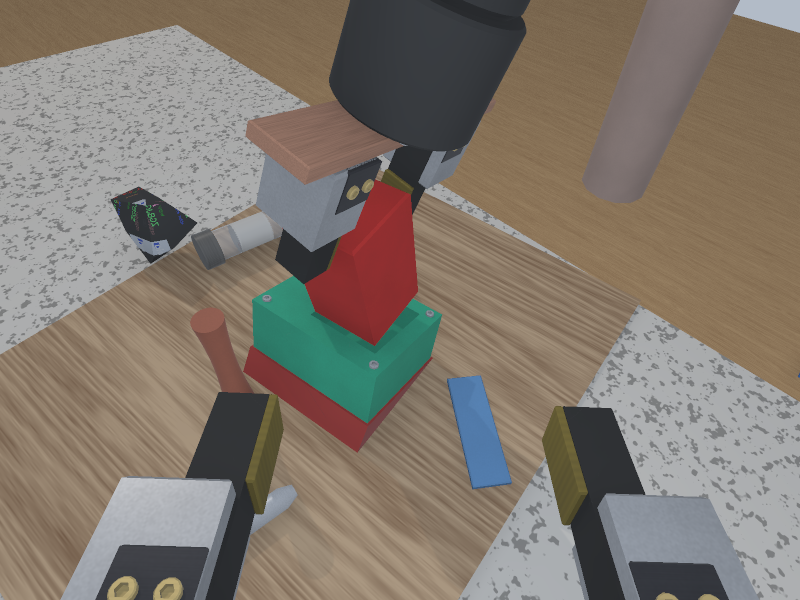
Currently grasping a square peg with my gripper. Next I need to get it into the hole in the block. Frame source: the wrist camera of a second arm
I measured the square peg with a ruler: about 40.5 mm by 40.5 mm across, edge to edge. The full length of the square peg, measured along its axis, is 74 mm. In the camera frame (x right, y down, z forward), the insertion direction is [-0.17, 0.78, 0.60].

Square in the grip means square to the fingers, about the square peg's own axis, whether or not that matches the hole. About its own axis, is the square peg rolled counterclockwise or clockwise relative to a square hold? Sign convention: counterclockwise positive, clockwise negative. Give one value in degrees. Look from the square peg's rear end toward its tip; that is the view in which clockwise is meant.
0
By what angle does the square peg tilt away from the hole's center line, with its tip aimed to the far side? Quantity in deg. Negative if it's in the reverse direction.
18
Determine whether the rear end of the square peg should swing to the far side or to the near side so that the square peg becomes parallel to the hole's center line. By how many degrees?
18 degrees to the far side
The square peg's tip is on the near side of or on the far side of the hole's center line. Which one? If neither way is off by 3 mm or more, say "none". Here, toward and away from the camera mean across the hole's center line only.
none
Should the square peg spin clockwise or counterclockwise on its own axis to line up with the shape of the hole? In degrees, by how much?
0 degrees
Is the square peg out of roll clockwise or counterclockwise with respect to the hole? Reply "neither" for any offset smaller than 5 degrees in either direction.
neither
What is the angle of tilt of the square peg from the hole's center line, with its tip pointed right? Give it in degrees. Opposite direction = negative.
12
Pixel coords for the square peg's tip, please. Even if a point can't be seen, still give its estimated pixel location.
(367, 302)
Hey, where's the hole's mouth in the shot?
(366, 314)
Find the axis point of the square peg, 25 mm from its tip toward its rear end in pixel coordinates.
(360, 274)
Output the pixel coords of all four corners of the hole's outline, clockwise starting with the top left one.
(310, 314), (359, 280), (419, 314), (375, 353)
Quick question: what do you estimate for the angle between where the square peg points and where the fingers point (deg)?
27
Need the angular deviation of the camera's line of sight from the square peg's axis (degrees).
35
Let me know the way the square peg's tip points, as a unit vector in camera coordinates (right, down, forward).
[0.07, 0.58, 0.81]
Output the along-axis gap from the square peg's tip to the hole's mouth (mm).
8
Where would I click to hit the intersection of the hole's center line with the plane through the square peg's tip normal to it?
(368, 303)
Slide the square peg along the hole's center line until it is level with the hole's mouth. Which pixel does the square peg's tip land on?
(365, 313)
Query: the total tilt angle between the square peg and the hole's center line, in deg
22
